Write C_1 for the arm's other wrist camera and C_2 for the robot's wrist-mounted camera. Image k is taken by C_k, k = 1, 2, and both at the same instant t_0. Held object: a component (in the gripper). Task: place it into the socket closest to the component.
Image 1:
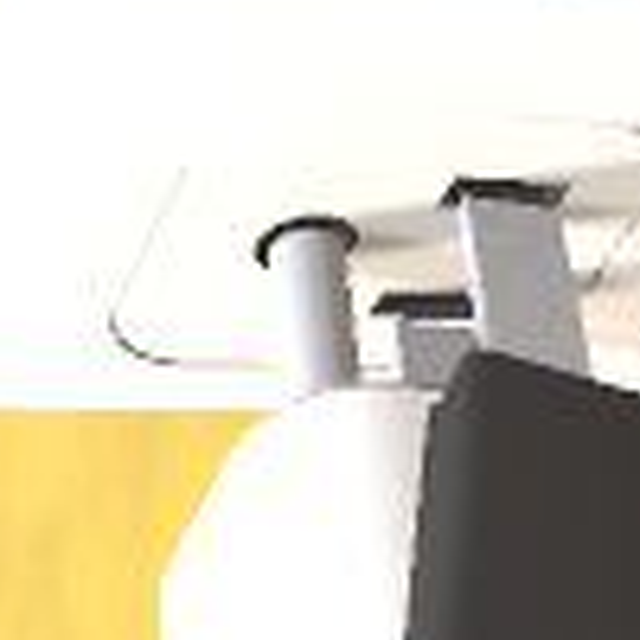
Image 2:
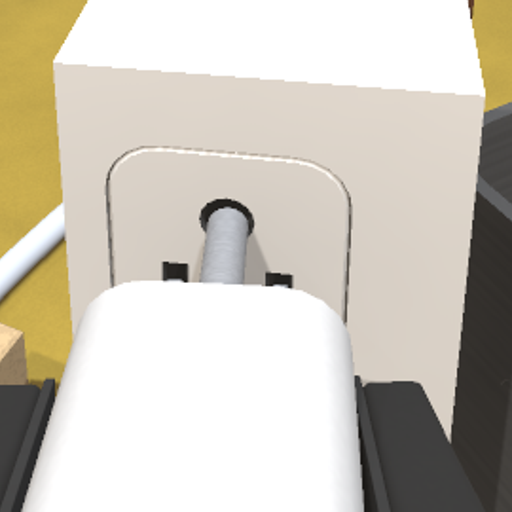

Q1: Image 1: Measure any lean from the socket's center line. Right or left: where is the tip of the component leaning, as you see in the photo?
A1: right

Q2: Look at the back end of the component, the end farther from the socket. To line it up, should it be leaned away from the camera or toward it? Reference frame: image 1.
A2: Away

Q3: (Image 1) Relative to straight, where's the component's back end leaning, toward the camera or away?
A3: It's leaning toward the camera.
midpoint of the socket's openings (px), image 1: [393, 248]
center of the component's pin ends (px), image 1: [395, 258]
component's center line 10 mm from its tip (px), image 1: [413, 389]
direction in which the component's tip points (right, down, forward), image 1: [-0.19, -0.72, 0.67]
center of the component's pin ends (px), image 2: [227, 265]
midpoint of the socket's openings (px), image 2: [227, 260]
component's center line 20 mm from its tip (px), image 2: [213, 404]
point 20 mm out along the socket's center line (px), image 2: [197, 411]
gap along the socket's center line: 0.09 cm
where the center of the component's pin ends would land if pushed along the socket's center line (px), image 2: [228, 260]
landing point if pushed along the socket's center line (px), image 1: [392, 246]

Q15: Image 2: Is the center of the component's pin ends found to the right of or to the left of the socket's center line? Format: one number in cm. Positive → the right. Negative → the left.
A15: +0.02

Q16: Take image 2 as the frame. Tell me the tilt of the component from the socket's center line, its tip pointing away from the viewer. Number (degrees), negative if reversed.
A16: +6

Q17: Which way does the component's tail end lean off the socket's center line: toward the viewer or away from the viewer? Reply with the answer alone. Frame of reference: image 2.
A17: toward
